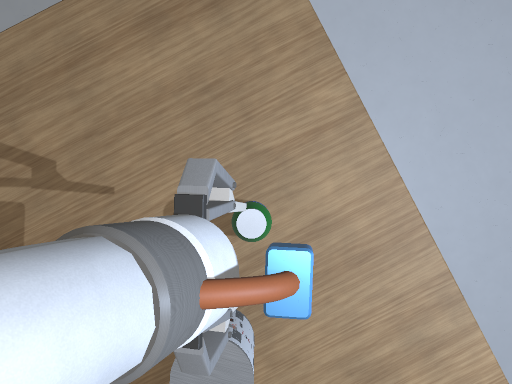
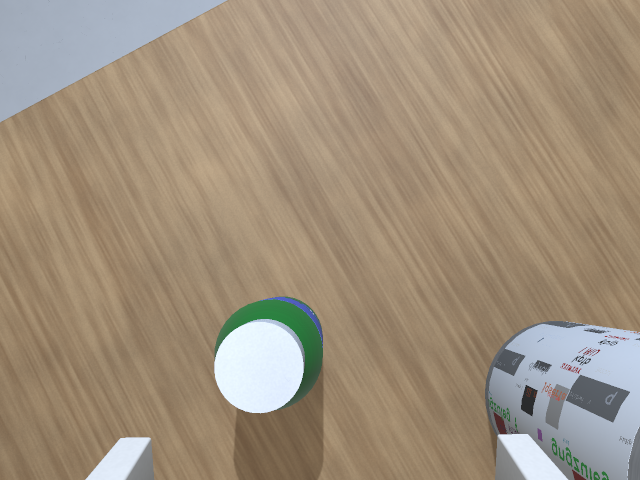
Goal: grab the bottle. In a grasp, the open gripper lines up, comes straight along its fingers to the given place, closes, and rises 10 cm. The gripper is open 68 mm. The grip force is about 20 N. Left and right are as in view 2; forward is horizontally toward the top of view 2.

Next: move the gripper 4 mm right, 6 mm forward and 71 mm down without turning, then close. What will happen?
A finger hits the bottle on the way in.
